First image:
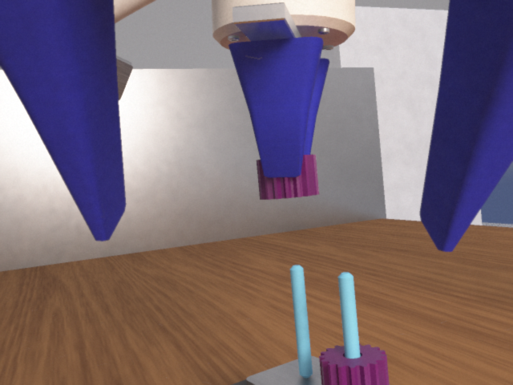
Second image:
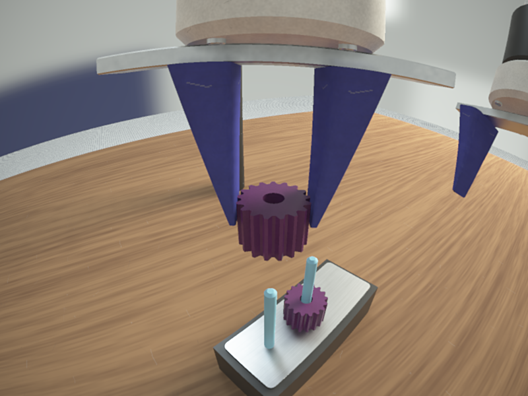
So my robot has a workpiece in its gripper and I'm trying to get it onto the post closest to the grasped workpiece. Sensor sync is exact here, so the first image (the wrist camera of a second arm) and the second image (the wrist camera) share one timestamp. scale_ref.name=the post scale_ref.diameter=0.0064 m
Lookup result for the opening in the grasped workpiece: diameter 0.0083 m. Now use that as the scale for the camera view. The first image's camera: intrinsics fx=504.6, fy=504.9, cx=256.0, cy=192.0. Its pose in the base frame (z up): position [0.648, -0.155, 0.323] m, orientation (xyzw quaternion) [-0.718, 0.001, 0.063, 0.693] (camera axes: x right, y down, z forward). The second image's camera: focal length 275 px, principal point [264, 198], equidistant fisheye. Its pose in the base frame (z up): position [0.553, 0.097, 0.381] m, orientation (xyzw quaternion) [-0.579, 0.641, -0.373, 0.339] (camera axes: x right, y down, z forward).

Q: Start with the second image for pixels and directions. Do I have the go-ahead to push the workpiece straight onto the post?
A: Yes. It's lined up and straight, so slide it straight on.
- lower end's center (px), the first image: [289, 196]
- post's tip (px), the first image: [296, 265]
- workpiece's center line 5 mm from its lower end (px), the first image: [288, 186]
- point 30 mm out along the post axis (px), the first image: [290, 203]
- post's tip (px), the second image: [270, 291]
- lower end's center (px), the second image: [272, 238]
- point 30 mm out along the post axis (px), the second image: [271, 243]
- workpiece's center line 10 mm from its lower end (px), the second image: [273, 217]
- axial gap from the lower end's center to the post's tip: 33.1 mm
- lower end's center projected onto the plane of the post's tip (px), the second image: [271, 291]
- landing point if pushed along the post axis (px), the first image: [295, 265]
